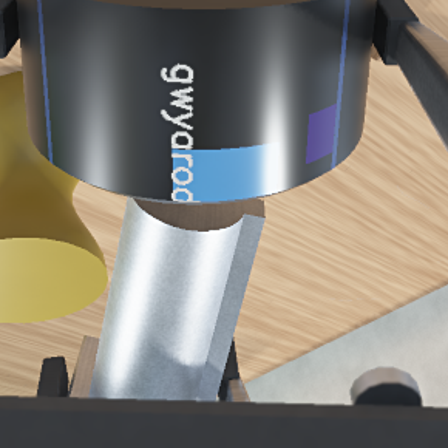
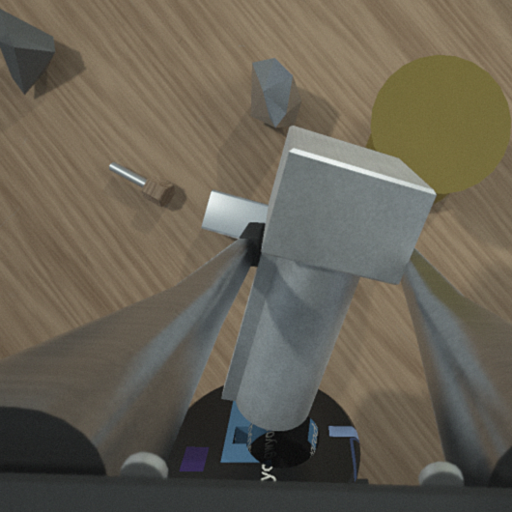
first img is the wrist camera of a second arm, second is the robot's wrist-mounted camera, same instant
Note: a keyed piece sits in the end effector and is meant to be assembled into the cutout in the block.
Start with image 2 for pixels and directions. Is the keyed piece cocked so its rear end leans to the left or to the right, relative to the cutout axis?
right
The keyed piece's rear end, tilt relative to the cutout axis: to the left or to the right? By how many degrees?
11° right
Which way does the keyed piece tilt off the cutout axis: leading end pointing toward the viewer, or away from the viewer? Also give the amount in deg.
1° away
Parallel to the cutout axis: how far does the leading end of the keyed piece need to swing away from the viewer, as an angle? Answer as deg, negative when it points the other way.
-1
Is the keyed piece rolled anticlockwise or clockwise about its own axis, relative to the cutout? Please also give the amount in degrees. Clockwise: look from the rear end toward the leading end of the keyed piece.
2° anticlockwise
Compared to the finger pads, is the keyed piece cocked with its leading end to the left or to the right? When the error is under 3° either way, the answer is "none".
left
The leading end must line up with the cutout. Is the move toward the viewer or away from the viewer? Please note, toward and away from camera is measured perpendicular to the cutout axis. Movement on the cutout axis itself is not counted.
away
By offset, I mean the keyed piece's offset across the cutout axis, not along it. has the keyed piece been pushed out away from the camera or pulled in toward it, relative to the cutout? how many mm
pulled in toward the camera, 3 mm
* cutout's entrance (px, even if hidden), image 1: (168, 108)
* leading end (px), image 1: (188, 193)
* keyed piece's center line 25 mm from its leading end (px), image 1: (171, 270)
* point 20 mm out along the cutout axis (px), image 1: (168, 174)
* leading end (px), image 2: (273, 399)
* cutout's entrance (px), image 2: (283, 435)
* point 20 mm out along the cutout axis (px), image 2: (286, 400)
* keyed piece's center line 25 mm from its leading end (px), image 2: (289, 351)
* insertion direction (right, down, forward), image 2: [-0.12, 0.93, 0.35]
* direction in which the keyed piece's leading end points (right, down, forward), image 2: [-0.31, 0.89, 0.34]
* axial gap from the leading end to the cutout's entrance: 23 mm
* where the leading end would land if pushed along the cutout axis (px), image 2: (270, 441)
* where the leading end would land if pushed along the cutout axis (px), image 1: (188, 114)
